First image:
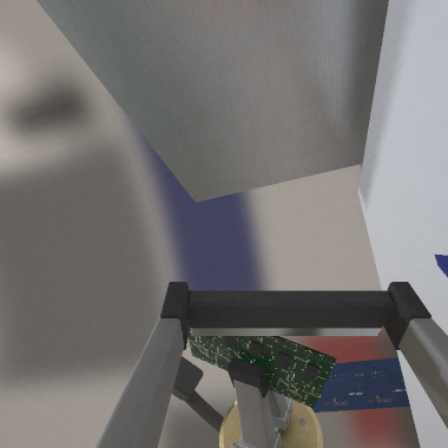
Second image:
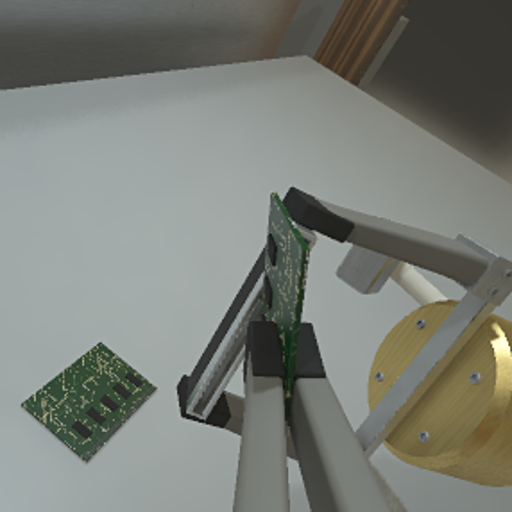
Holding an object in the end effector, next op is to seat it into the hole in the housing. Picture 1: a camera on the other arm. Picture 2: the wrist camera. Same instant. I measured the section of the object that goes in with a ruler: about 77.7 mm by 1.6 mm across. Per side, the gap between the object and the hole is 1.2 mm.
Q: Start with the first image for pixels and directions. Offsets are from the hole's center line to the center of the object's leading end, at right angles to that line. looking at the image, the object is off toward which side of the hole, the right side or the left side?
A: the left side
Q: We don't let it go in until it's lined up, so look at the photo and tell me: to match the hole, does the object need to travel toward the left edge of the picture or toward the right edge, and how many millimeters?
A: Toward the right edge, 13.9 mm
